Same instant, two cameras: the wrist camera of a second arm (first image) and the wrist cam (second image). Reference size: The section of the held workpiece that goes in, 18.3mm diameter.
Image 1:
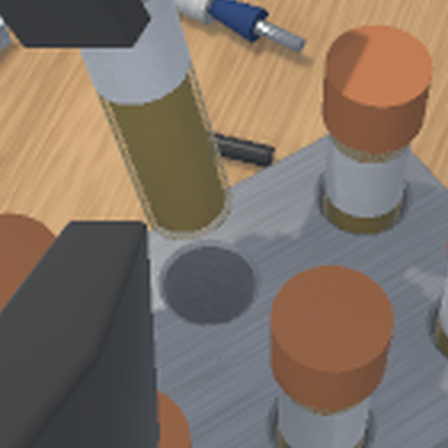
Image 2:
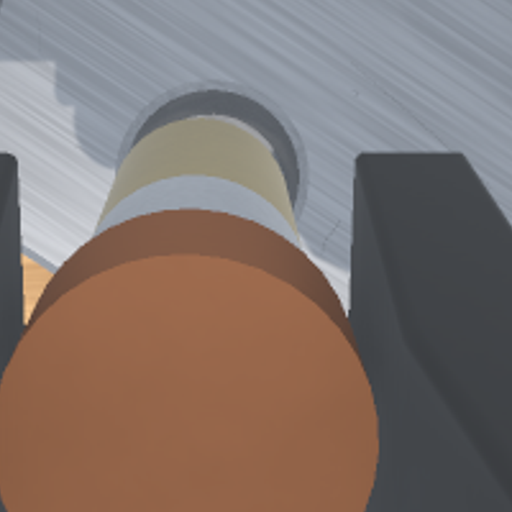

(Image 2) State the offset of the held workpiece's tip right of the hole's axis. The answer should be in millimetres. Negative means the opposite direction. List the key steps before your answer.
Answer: Tip at (199, 205), hole at (212, 176)
Gap along the axis ≈ 24.1 mm
Pushed straight in, it lands at (199, 211)
Its miss has a component of 12.6 px left
Scale that way ≈ 8.51 px/mm
Offset = 12.6 / 8.51 = 1.5 mm
Answer: -1.5

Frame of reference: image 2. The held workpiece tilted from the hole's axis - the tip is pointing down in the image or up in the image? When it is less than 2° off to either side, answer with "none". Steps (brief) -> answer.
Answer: Tip at (199, 205)
50 mm back along its center line: (192, 317)
If it were straight, that would be at (199, 184)
The difference has a component of 132.7 px down in the image
At about 13.49 px/mm, that's 132.7 / 13.49 = 9.8 mm
Its back end leans asin(9.8 / 50) = 11° that way, so its tip points up in the image
Answer: Up

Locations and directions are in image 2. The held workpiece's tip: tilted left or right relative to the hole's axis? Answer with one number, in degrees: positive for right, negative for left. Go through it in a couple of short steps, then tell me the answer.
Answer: Tip at (199, 205)
50 mm back along its center line: (192, 317)
If it were straight, that would be at (199, 184)
The difference has a component of 7.2 px left
At about 13.49 px/mm, that's 7.2 / 13.49 = 0.5 mm
Its back end leans asin(0.5 / 50) = 1° that way, so its tip points right
Answer: 1

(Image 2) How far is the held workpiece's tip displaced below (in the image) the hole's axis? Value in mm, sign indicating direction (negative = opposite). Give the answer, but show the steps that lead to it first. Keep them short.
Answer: Tip at (199, 205), hole at (212, 176)
Gap along the axis ≈ 24.1 mm
Pushed straight in, it lands at (199, 211)
Its miss has a component of 34.7 px down in the image
Scale that way ≈ 8.51 px/mm
Offset = 34.7 / 8.51 = 4.1 mm
Answer: 4.1
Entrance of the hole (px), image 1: (209, 282)
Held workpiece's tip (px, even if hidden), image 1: (190, 208)
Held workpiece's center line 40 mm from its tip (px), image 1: (141, 67)
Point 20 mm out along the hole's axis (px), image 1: (206, 231)
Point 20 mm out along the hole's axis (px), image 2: (213, 167)
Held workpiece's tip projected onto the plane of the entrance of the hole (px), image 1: (195, 271)
